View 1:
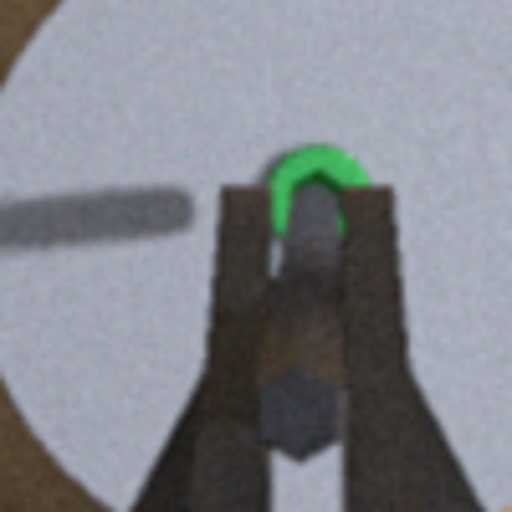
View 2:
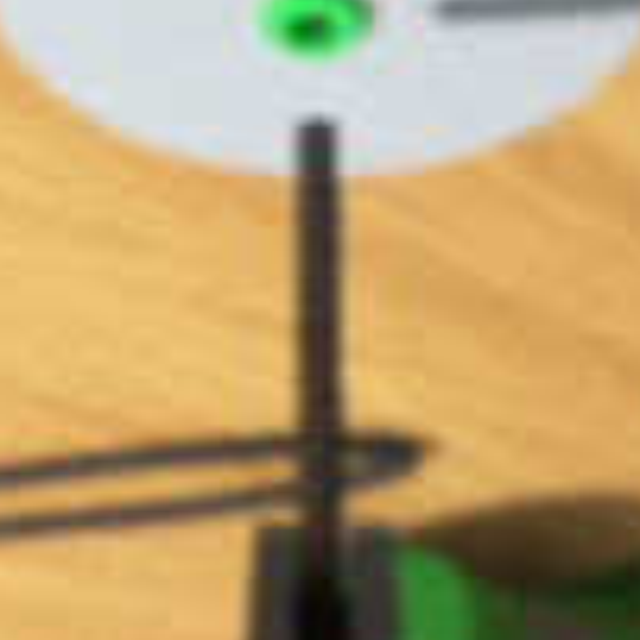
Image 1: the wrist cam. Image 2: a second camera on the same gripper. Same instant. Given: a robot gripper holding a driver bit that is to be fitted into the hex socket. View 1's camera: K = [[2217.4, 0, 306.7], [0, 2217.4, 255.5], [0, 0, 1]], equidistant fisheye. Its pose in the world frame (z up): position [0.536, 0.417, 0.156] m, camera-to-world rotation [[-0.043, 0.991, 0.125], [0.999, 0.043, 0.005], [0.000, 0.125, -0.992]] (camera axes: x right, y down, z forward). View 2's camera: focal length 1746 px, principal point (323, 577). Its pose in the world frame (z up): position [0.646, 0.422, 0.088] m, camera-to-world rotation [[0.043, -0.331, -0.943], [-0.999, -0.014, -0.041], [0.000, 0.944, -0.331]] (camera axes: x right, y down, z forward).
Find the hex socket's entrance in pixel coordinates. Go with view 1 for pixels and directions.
(318, 200)
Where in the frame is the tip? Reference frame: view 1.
(313, 210)
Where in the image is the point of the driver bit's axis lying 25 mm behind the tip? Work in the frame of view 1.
(310, 264)
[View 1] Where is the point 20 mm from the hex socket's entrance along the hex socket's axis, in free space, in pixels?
(319, 237)
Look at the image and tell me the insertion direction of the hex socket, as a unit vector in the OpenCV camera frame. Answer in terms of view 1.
[0.00, -0.12, 0.99]
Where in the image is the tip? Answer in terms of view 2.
(317, 128)
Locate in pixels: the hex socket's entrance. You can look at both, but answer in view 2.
(312, 31)
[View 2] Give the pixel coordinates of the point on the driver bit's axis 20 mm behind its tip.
(319, 411)
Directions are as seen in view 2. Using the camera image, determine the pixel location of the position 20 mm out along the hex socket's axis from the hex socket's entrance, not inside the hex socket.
(312, 302)
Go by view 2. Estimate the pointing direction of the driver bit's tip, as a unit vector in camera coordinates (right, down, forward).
[-0.01, -0.94, 0.33]
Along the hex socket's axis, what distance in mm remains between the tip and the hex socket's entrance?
7.3 mm
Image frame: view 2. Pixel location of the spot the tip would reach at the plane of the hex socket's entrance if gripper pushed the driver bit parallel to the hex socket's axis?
(317, 32)
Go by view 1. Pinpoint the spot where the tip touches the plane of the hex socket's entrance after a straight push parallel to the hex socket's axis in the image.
(313, 198)
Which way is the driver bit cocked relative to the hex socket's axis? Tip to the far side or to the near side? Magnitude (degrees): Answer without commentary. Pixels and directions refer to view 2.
0 deg
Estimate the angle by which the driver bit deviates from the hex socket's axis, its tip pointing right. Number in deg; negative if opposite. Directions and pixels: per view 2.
-1
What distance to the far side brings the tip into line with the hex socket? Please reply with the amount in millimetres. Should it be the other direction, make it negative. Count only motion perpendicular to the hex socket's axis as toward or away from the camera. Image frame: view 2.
-0.1
